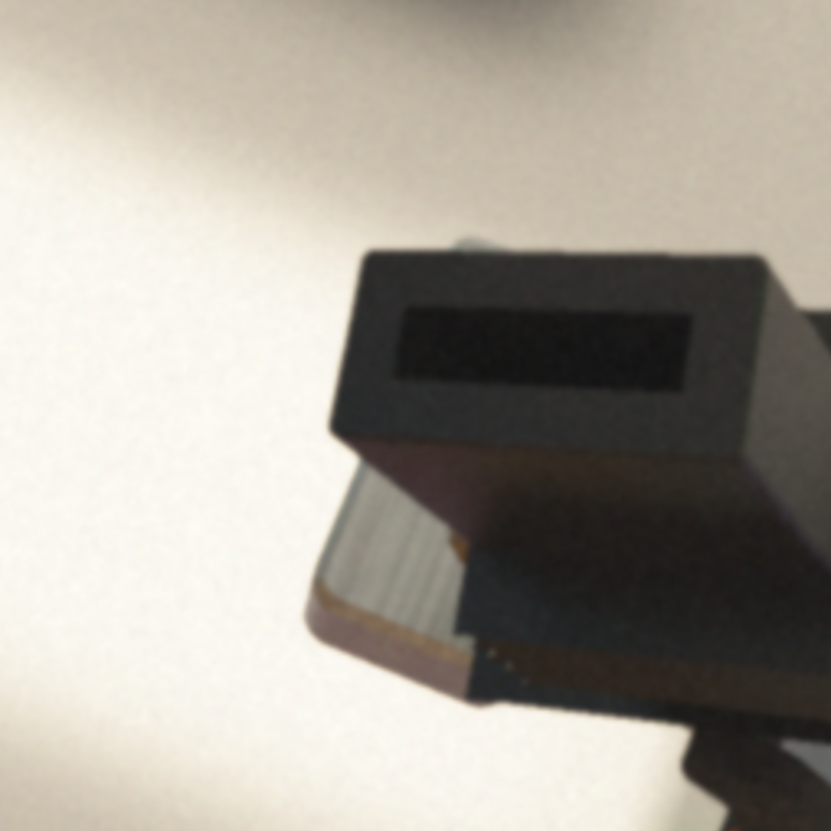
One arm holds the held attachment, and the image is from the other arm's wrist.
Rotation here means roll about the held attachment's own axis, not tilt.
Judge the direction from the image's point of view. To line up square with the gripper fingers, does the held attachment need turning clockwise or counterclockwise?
Clockwise
